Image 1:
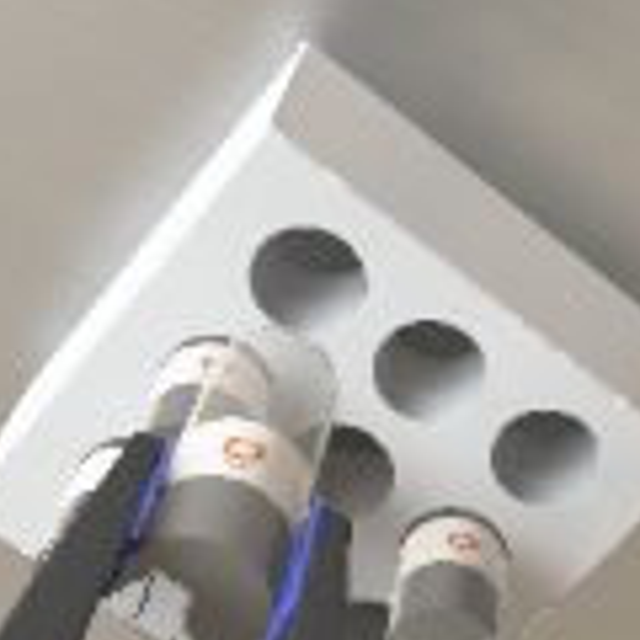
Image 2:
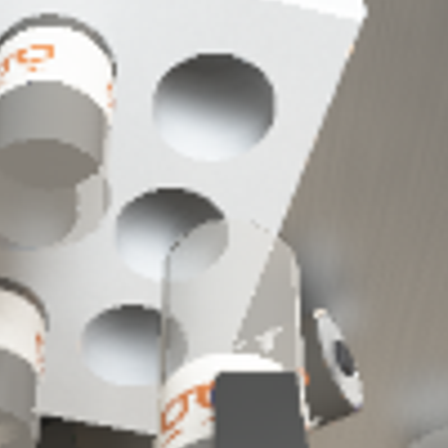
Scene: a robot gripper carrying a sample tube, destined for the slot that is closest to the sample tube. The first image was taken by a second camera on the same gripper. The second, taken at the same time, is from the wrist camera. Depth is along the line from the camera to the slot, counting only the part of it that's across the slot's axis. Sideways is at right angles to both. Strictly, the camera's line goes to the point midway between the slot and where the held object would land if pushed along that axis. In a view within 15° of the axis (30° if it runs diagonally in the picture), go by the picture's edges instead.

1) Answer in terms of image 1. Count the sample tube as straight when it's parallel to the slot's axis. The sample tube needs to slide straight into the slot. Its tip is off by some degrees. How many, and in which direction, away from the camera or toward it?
1.6 degrees, toward the camera.

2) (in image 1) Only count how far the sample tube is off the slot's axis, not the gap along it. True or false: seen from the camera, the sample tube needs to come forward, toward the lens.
False

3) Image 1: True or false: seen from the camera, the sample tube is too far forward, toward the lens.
True

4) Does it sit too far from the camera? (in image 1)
No.
